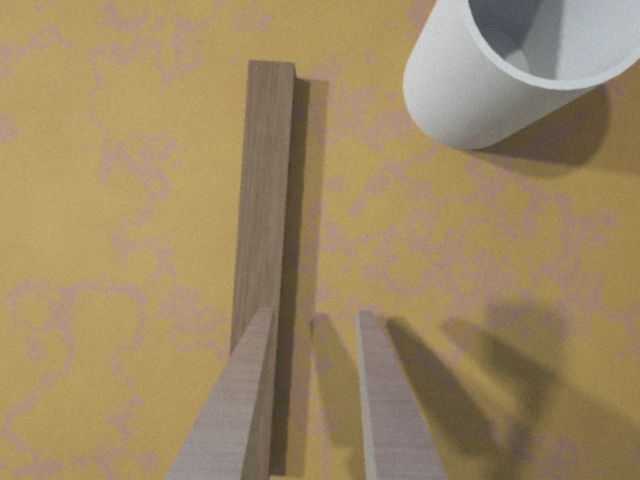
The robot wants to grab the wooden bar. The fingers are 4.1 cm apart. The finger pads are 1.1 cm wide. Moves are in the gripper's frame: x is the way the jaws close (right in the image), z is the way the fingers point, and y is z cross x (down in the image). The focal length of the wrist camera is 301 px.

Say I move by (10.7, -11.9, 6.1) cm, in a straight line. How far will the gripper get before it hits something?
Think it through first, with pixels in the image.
Path of the gripper's tip: (315, 314) to (593, 16)
Height above the table: 4.4 cm to 7.4 cm
After 12.8 cm, a finger hits the mug at (568, 93).
Answer: About 12.8 cm

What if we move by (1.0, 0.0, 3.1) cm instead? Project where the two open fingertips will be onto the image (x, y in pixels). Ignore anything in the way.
(299, 269) and (370, 271)

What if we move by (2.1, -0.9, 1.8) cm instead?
(318, 275) and (396, 278)
